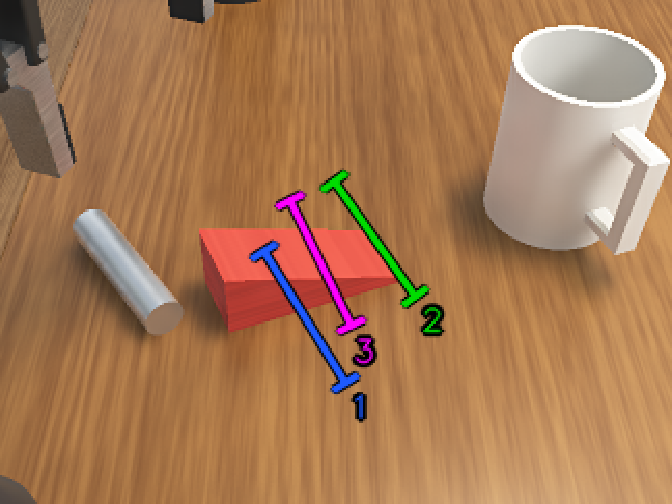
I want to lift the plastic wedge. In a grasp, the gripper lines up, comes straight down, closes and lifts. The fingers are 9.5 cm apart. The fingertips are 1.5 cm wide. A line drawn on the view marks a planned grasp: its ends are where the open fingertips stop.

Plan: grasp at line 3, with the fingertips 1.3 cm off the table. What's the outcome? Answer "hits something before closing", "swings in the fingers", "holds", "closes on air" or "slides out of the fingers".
holds
